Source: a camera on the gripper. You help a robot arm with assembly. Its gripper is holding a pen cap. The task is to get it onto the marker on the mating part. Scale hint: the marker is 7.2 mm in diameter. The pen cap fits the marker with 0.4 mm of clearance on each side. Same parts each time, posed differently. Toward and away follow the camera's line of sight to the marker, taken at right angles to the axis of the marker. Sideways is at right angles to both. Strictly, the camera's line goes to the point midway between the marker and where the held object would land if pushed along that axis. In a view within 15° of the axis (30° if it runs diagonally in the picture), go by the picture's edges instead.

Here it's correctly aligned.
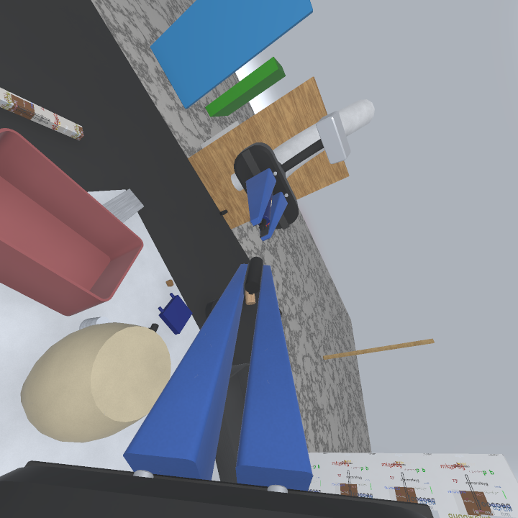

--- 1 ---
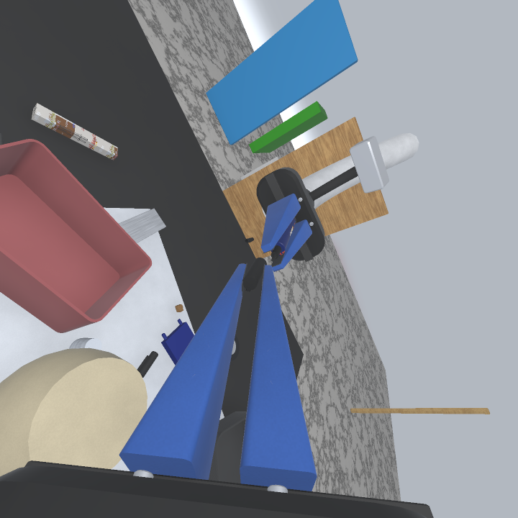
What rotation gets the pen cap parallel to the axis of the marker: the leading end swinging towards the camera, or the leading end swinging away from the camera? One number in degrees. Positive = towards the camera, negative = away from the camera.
0
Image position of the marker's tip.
(272, 260)

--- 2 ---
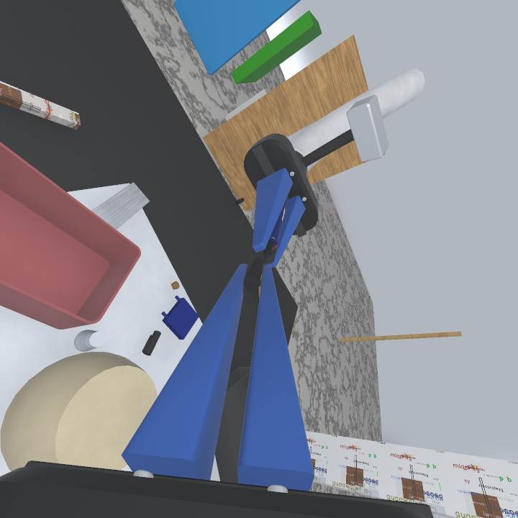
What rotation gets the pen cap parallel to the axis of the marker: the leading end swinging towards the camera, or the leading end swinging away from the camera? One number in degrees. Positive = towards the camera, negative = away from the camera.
15
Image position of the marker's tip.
(265, 260)

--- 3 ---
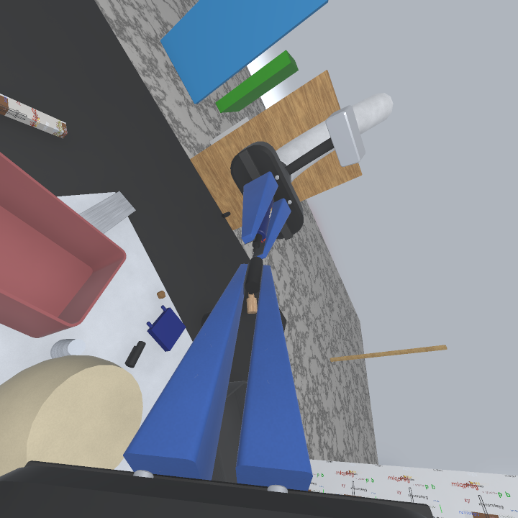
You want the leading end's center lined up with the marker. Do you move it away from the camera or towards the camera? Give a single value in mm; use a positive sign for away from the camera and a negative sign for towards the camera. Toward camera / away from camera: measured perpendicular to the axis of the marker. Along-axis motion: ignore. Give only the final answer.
-3.0
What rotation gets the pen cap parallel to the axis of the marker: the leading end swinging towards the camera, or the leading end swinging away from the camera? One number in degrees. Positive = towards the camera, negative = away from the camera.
1
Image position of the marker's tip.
(254, 251)

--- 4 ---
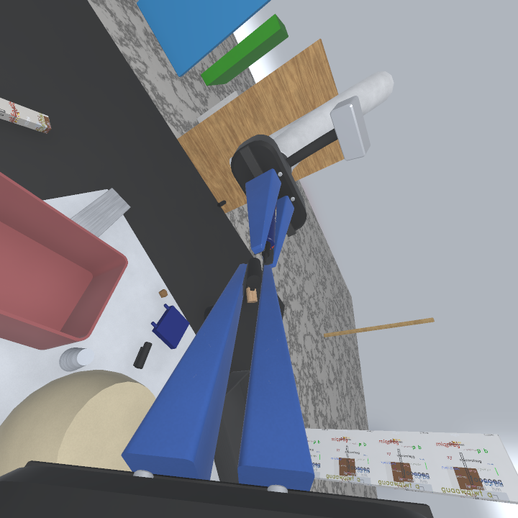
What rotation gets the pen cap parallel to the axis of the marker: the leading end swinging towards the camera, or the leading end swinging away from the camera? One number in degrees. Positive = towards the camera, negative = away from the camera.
16
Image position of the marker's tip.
(264, 261)

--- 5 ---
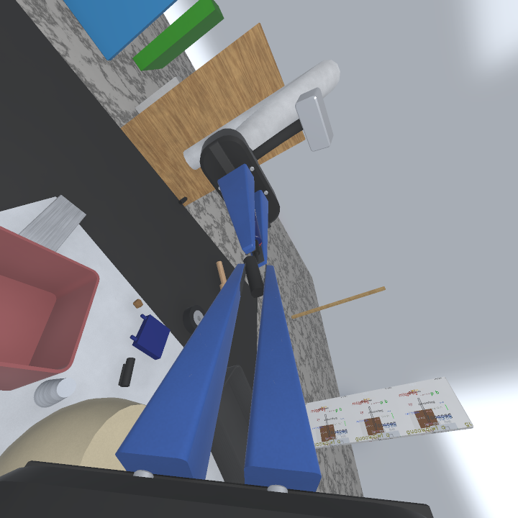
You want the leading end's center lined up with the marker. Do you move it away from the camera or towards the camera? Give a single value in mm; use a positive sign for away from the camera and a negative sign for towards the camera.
4.1
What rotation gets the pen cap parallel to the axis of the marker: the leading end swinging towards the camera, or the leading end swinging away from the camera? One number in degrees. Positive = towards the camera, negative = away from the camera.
-5
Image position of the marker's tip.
(257, 260)

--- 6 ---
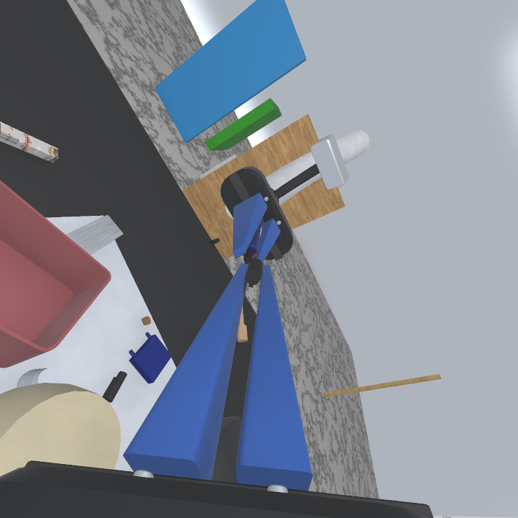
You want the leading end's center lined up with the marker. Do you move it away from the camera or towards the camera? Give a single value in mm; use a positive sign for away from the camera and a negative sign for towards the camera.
2.5
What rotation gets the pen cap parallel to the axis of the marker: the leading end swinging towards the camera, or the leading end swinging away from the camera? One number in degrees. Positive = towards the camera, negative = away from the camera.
11
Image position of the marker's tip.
(245, 264)

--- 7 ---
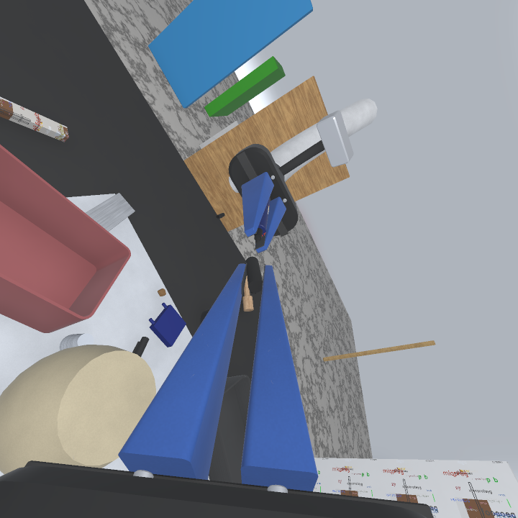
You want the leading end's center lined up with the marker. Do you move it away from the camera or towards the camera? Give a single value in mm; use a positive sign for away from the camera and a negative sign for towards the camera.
-1.2
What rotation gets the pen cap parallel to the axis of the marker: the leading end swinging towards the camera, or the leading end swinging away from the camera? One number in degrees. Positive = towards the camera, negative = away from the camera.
4
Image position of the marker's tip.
(256, 243)
